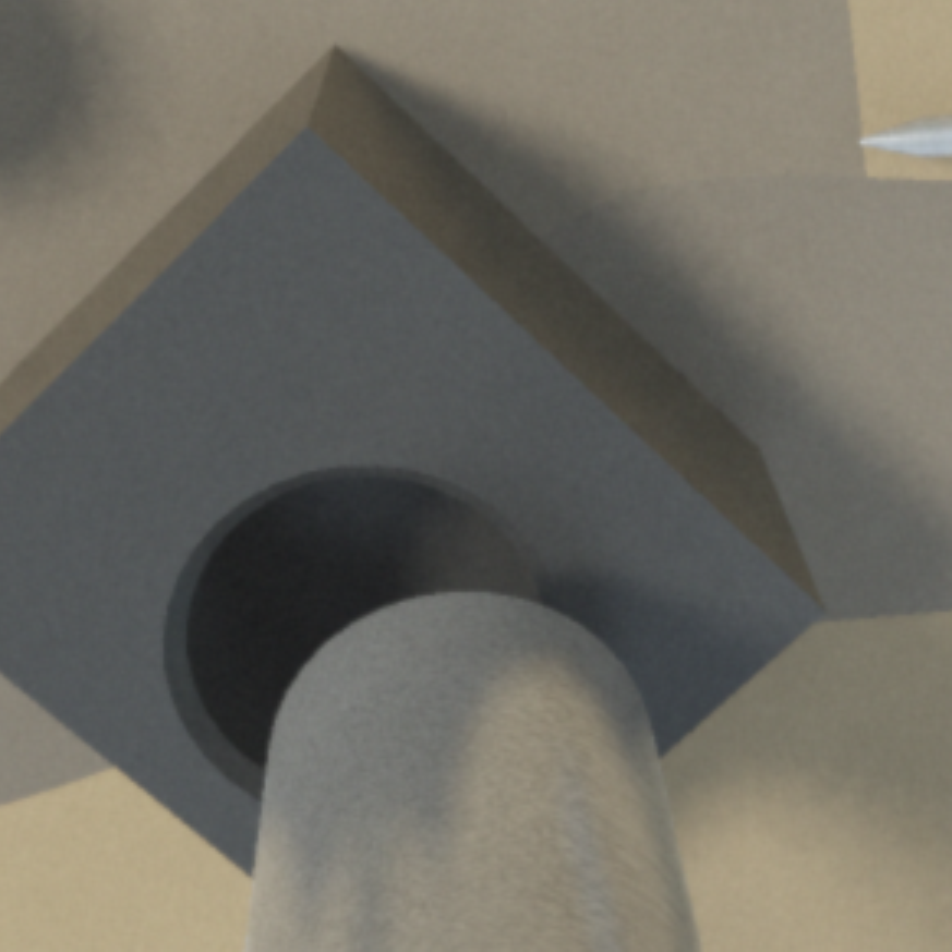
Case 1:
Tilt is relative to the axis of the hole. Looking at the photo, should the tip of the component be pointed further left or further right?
It should be pointed further right.
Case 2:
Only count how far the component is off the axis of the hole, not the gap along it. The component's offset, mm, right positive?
7.4 mm
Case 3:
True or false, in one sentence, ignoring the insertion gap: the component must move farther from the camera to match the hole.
False, it must not move farther from the camera.
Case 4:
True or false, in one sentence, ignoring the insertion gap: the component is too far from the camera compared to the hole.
True, it is too far from the camera.
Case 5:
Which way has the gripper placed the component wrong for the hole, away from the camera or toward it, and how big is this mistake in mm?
Away from the camera, 2.6 mm.
